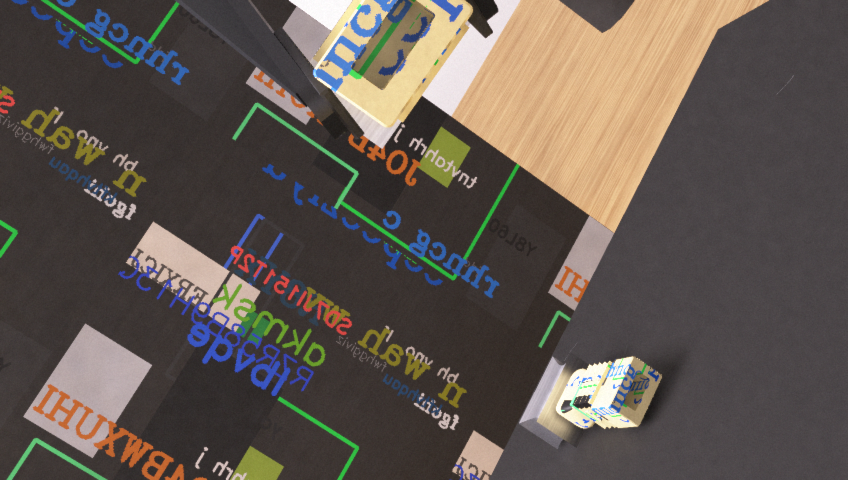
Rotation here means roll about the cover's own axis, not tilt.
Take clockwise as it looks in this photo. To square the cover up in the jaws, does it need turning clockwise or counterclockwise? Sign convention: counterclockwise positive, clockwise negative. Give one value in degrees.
-17

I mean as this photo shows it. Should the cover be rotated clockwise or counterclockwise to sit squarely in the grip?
Clockwise

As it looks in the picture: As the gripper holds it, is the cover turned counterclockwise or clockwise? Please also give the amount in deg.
Counterclockwise, 17 degrees

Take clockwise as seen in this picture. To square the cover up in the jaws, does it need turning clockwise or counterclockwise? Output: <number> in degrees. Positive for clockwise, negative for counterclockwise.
17
